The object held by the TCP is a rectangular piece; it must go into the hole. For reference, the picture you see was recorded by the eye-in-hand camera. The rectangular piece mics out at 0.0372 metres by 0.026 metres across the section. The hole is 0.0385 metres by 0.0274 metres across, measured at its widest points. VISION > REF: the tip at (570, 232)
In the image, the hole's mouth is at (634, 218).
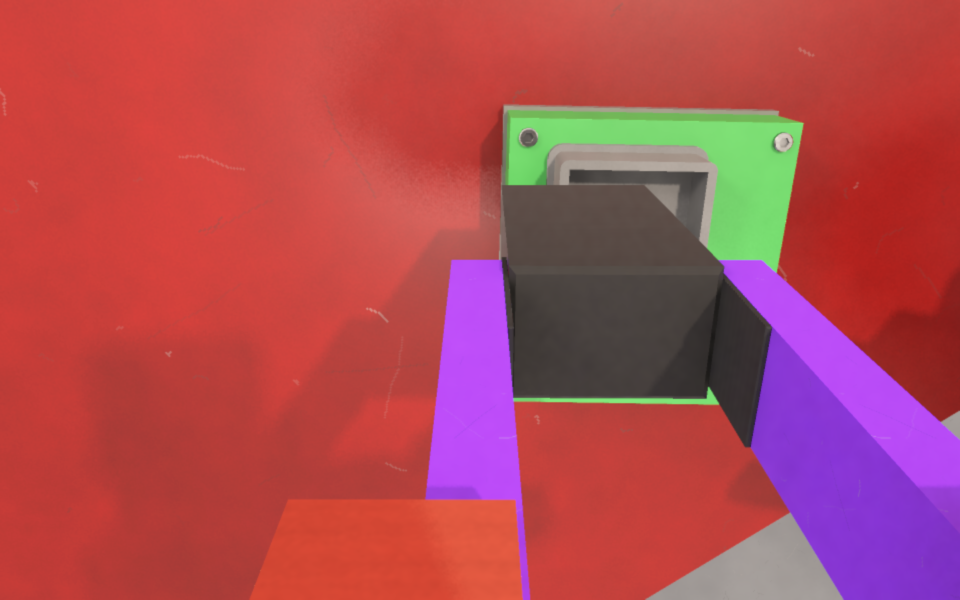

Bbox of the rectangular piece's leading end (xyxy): [504, 188, 638, 273]
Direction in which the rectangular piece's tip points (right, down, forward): [0.01, -0.37, 0.93]
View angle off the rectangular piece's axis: 17°
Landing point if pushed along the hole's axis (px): (564, 220)
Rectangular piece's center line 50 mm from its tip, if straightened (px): (599, 298)

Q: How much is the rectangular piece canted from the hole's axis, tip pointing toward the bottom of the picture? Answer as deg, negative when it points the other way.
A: 0

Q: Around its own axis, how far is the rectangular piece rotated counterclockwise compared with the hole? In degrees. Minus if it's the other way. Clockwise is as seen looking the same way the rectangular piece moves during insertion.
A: 1
